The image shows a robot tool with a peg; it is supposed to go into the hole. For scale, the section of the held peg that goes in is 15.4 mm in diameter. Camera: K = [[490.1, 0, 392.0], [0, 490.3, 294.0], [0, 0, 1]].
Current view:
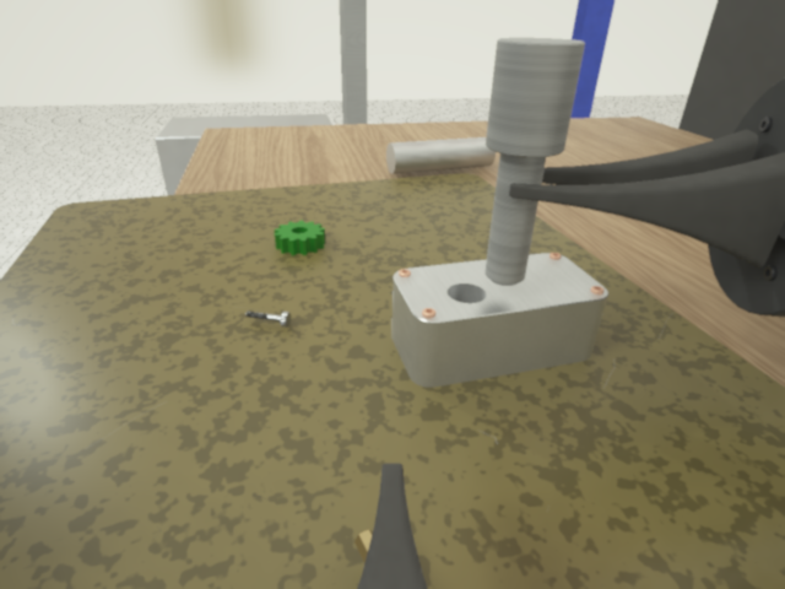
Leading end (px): [504, 278]
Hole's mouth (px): [466, 293]
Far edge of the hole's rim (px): [468, 283]
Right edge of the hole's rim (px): [486, 295]
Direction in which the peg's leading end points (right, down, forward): [-0.02, 0.86, 0.51]
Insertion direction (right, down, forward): [-0.02, 0.86, 0.51]
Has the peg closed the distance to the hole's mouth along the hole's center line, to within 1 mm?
No
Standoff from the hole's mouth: 7.3 mm
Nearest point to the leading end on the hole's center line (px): [468, 277]
